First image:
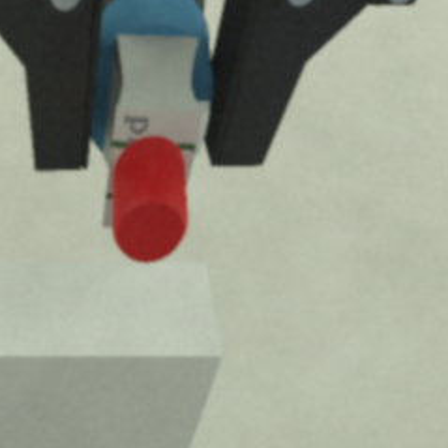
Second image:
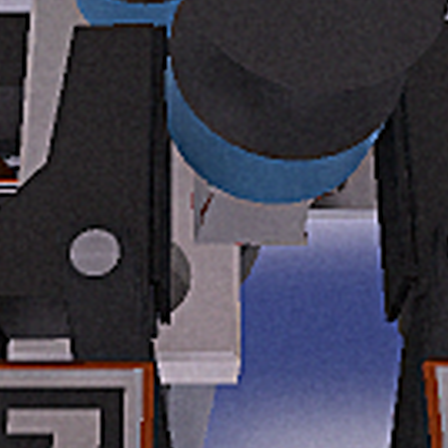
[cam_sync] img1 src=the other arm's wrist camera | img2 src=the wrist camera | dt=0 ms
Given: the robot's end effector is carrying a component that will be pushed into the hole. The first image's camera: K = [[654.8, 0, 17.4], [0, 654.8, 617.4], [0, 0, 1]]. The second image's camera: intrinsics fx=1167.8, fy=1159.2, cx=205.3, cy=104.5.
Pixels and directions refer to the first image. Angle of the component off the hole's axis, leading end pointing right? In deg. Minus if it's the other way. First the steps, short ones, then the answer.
Leading end at (150, 233)
50 mm back along its center line: (145, 54)
If it were straight, that would be at (127, 65)
The difference has a component of 19.0 px right
At about 5.43 px/mm, that's 19.0 / 5.43 = 3.5 mm
Its back end leans asin(3.5 / 50) = 4° that way, so its leading end points left
Answer: -4
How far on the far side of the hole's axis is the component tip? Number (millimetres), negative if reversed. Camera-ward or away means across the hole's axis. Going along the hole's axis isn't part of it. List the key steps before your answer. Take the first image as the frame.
The first image: leading end at (150, 233), hole at (79, 342)
The second image: leading end at (236, 205), hole at (146, 276)
Let g be the gap along the axis, d the offset away from the first image's camera, and s the offset to the right in the first image
s ≈ 11.9 mm
In the first image it looks 15.0 mm out along the axis: 0.67 g - 0.74 d + 0.07 s = 15.0
In the second image it looks 8.3 mm out along the axis: 0.3 g + 0.91 d - 0.3 s = 8.3
Solving: g = 26.1 mm, d = 4.5 mm
Answer: 4.5
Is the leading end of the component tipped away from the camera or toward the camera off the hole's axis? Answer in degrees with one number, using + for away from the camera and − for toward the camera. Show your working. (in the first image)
Leading end at (150, 233)
50 mm back along its center line: (145, 54)
If it were straight, that would be at (127, 65)
The difference has a component of 6.7 px toward the camera
At about 6.1 px/mm, that's 6.7 / 6.1 = 1.1 mm
Its back end leans asin(1.1 / 50) = 1° that way, so its leading end points away from the camera
Answer: 1
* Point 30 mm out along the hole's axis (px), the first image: (71, 207)
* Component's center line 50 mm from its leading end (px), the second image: (292, 39)
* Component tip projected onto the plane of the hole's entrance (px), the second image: (228, 264)
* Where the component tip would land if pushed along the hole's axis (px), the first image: (165, 353)
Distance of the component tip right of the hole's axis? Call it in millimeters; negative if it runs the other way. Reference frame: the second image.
12.6
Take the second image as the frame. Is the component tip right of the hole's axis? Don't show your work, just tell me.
Yes
